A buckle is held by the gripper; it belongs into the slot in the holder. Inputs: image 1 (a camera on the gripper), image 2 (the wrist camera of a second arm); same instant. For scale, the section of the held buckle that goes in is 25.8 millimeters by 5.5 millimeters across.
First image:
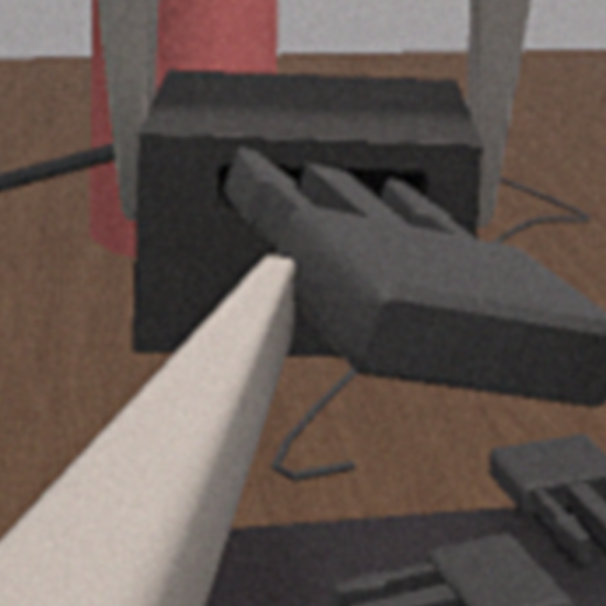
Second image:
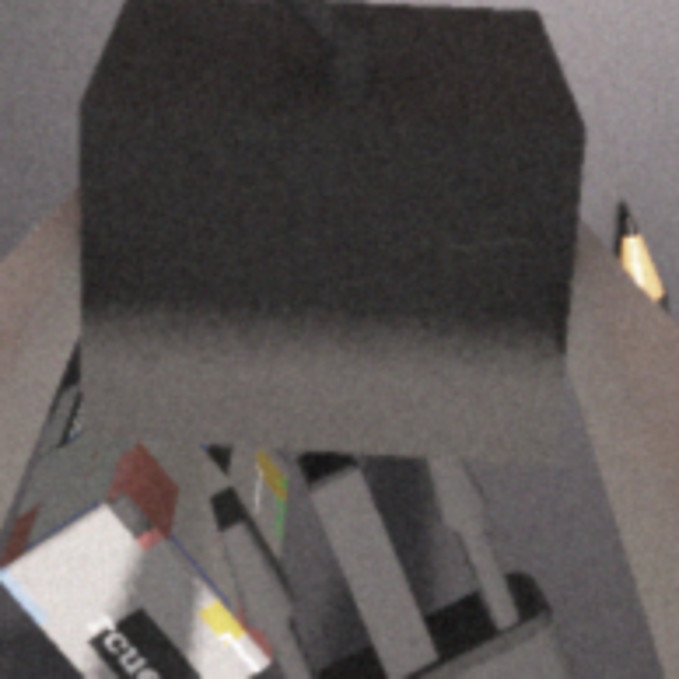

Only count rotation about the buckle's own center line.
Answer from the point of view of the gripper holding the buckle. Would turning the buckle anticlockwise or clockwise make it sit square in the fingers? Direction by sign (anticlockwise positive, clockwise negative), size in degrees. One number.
+16.7
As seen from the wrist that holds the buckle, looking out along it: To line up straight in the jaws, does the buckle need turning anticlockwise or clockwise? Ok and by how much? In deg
Anticlockwise, 16.7°
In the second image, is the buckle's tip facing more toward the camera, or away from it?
Toward
